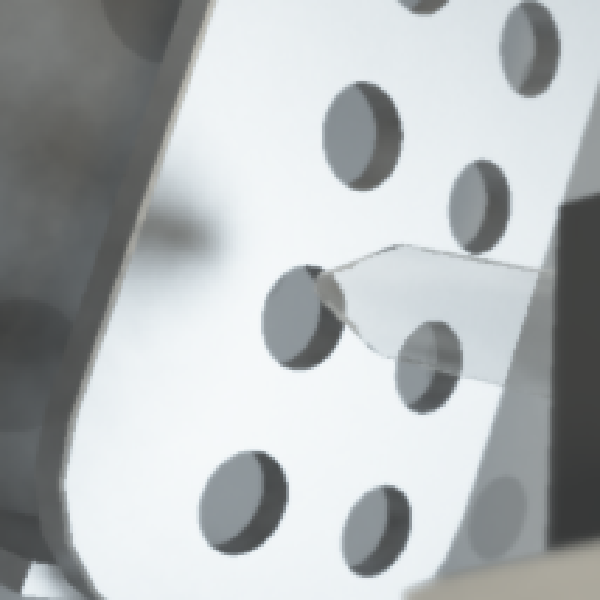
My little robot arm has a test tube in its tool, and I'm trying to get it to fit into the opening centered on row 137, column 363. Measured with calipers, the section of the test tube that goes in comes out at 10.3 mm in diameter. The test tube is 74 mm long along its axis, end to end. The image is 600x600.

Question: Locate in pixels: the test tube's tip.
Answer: (324, 285)

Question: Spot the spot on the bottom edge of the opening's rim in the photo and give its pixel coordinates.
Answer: (356, 191)

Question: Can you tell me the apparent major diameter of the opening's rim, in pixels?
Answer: 110

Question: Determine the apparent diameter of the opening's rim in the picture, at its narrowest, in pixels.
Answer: 81

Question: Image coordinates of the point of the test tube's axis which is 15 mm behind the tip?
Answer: (446, 311)

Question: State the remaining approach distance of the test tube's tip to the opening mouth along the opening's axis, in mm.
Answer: 8 mm

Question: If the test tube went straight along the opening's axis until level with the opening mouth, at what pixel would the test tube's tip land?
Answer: (265, 272)

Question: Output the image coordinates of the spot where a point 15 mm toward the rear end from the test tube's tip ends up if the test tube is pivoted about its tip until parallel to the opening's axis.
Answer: (444, 312)

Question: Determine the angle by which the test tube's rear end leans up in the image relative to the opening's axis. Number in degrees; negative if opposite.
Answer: 0

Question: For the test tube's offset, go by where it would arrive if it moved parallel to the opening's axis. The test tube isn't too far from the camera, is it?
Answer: No, it isn't.
